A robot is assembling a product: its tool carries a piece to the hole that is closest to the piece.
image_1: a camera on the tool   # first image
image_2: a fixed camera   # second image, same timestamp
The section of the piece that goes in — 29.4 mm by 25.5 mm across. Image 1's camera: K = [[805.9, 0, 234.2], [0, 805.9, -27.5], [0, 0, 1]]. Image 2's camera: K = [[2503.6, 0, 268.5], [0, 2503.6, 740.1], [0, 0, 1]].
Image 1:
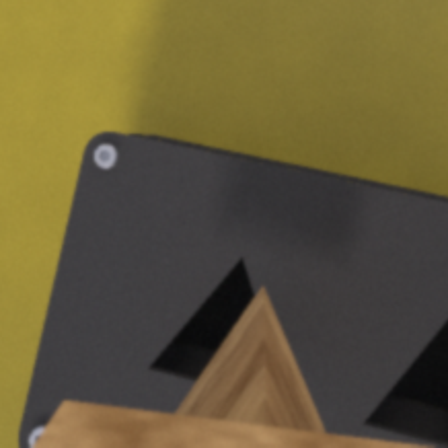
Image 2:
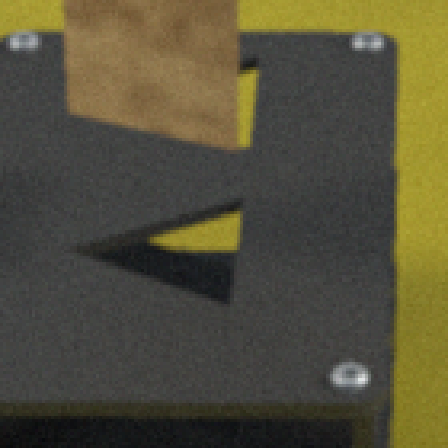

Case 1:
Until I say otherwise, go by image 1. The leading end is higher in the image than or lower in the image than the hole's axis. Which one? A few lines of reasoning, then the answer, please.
Leading end at (254, 380), hole at (225, 342)
Gap along the axis ≈ 19.5 mm
Pushed straight in, it lands at (262, 354)
Its miss has a component of 11.0 px toward the bottom of the picture
Scale that way ≈ 5.1 px/mm
Offset = 11.0 / 5.1 = 2.2 mm
Answer: lower
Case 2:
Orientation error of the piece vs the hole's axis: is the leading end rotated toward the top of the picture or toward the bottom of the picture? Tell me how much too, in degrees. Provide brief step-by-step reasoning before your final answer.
Leading end at (254, 380)
20 mm back along its center line: (253, 420)
If it were straight, that would be at (242, 415)
The difference has a component of 5.4 px toward the bottom of the picture
At about 6.74 px/mm, that's 5.4 / 6.74 = 0.8 mm
Its tail end leans asin(0.8 / 20) = 2° that way, so its leading end points toward the top of the picture
Answer: 2 degrees up
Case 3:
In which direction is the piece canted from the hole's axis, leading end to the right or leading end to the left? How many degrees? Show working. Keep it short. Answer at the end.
Leading end at (254, 380)
20 mm back along its center line: (253, 420)
If it were straight, that would be at (242, 415)
The difference has a component of 10.7 px to the right
At about 6.13 px/mm, that's 10.7 / 6.13 = 1.7 mm
Its tail end leans asin(1.7 / 20) = 5° that way, so its leading end points to the left
Answer: 5 degrees left
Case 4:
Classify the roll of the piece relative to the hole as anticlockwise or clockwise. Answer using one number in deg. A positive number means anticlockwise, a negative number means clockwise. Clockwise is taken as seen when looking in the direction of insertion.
5
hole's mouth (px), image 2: (179, 250)
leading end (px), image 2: (180, 110)
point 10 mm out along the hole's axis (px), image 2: (176, 193)
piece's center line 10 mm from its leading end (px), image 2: (179, 47)
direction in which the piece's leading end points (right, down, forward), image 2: [0.00, 0.79, 0.62]
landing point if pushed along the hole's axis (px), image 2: (187, 221)
